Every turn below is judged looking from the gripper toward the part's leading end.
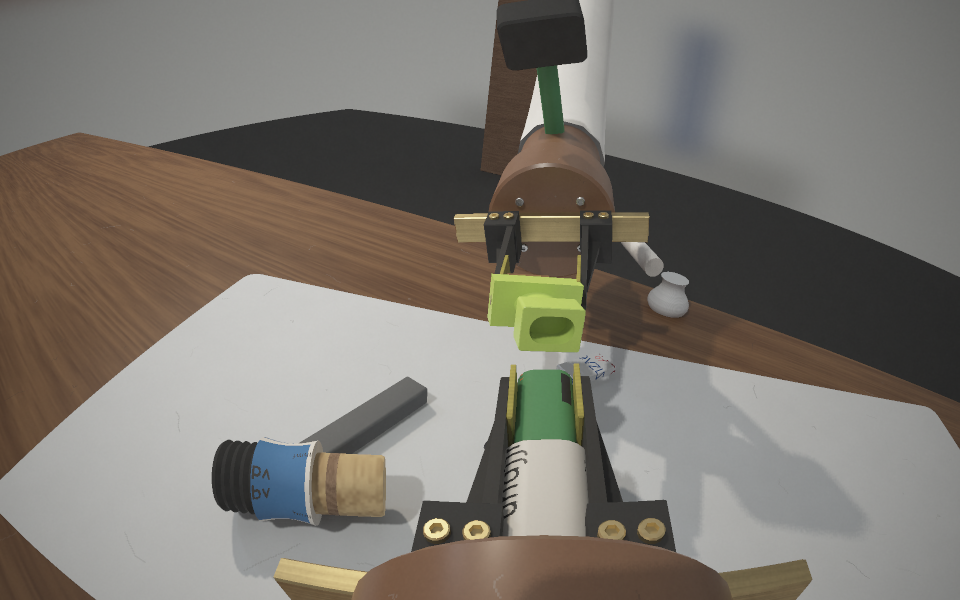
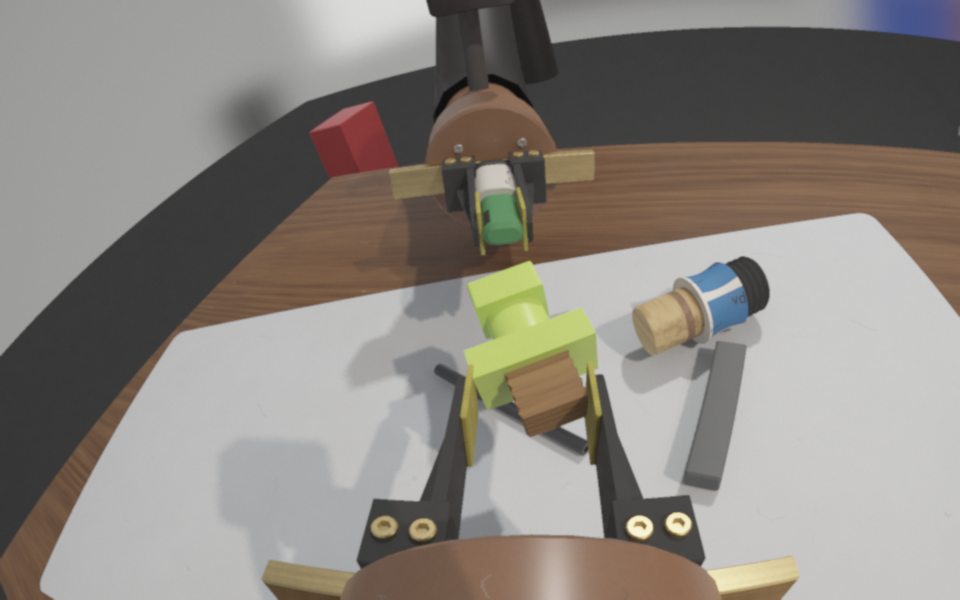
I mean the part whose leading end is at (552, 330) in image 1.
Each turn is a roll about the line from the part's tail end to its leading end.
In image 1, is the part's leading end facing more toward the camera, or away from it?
Toward

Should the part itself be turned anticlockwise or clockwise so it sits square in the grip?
Clockwise
